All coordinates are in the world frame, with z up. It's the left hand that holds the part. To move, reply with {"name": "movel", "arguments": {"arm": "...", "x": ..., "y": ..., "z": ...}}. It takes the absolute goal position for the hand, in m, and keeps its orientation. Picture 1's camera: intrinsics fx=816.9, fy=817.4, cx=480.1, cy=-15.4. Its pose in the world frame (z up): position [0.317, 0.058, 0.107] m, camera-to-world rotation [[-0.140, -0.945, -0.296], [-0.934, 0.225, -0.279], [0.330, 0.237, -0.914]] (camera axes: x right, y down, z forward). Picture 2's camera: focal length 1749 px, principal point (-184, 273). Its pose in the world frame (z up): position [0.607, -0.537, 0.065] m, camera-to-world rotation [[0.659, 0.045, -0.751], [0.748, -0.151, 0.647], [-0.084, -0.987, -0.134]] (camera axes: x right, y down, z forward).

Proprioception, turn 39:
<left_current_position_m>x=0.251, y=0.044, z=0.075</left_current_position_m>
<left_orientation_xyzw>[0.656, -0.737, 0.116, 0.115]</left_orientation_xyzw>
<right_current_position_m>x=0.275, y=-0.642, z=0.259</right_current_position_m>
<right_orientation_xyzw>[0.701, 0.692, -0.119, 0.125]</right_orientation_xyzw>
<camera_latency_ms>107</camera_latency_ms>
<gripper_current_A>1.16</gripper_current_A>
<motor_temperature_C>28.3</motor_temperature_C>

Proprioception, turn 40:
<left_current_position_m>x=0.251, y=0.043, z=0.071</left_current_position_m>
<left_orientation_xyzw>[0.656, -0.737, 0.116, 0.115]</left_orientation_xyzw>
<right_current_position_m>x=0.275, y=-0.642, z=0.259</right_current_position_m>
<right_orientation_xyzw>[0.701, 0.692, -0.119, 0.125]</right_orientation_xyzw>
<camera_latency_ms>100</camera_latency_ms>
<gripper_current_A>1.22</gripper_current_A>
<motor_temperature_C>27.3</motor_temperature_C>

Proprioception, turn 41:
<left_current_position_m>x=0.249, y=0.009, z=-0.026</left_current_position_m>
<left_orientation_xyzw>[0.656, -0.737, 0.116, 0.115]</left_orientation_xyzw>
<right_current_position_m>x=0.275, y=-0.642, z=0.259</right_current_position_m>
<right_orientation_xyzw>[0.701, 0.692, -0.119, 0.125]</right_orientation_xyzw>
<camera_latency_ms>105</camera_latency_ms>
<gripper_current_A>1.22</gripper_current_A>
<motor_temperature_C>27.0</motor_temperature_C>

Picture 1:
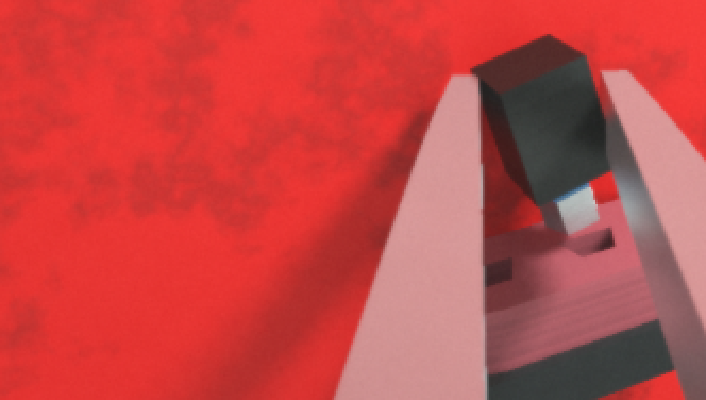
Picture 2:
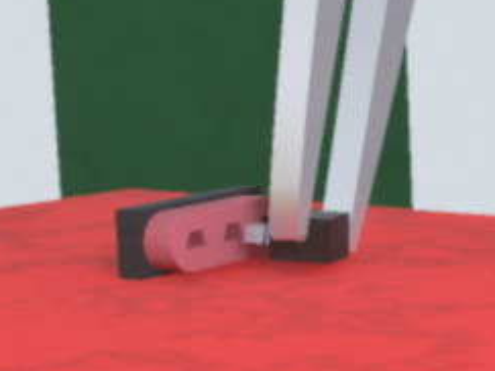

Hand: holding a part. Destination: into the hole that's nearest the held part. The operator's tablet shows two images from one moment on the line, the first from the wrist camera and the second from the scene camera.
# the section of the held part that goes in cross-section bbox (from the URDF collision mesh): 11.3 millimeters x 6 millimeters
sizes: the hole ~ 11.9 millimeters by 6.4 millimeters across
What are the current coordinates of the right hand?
x=0.275, y=-0.642, z=0.259
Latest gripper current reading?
1.22 A
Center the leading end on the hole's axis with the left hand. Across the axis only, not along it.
{"name": "movel", "arguments": {"arm": "left", "x": 0.249, "y": 0.006, "z": -0.026}}
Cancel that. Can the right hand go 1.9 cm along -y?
{"name": "movel", "arguments": {"arm": "right", "x": 0.275, "y": -0.661, "z": 0.259}}
